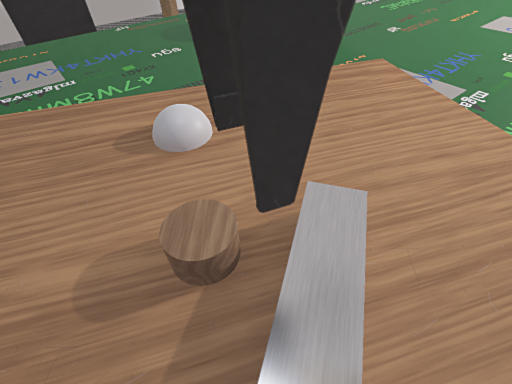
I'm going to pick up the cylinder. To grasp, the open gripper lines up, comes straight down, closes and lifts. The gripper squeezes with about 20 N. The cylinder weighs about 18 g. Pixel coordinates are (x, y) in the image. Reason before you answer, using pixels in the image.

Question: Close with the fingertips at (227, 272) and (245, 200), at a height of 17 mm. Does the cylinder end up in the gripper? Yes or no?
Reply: Way in: clear.
The fingers overlap it by 7 mm from their tips.
They meet a corner or a slope.
That's too steep for friction to hold.
Answer: No
